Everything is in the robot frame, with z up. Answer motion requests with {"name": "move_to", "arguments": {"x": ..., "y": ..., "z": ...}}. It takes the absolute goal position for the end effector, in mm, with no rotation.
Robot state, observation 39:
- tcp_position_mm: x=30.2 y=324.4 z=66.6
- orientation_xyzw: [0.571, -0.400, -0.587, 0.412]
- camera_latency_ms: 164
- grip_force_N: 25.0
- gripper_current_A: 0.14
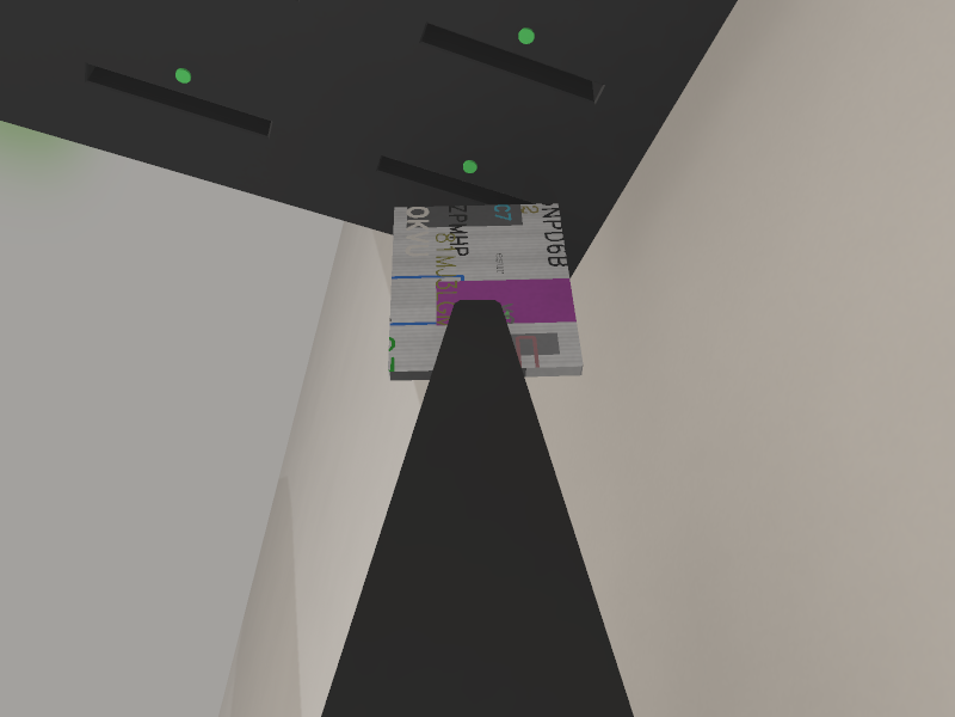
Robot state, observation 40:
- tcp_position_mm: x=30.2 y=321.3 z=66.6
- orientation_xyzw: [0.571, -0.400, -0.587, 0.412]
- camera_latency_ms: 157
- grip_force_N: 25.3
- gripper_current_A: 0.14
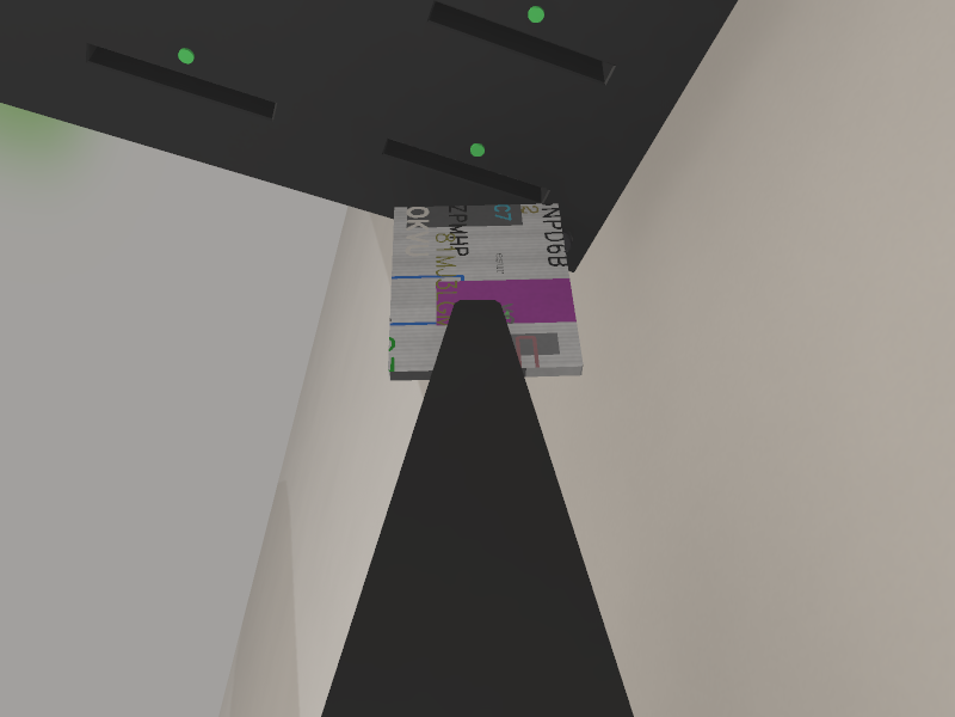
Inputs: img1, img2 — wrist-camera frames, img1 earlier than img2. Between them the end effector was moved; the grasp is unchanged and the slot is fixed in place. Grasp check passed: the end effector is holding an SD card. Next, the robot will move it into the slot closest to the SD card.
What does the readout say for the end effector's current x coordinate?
30.2
